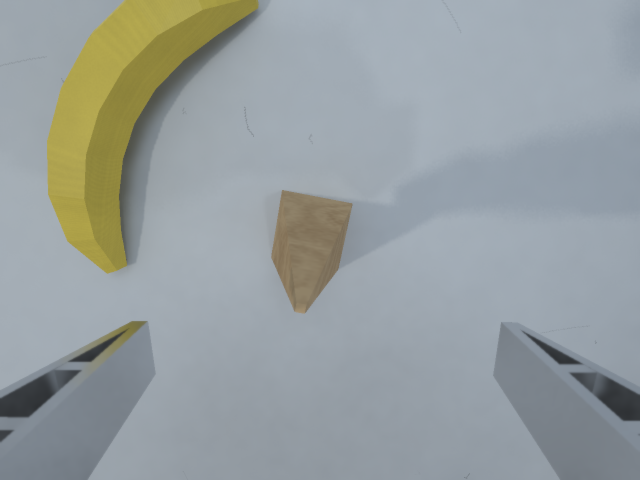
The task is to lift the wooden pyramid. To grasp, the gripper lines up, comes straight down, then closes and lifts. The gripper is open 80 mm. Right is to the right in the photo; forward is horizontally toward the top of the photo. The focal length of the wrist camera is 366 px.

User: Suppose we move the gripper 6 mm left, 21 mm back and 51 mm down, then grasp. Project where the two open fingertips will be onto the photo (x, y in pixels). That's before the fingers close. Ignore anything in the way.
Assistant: (202, 321) and (411, 321)

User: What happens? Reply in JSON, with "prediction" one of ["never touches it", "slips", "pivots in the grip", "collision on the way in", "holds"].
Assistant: {"prediction": "never touches it"}

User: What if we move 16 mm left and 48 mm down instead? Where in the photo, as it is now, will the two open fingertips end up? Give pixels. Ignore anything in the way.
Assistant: (167, 272) and (389, 273)

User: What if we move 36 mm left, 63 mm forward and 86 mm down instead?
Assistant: (141, 97) and (335, 97)

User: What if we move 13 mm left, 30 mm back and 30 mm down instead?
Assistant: (163, 375) and (403, 376)

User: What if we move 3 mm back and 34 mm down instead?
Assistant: (200, 297) and (447, 297)
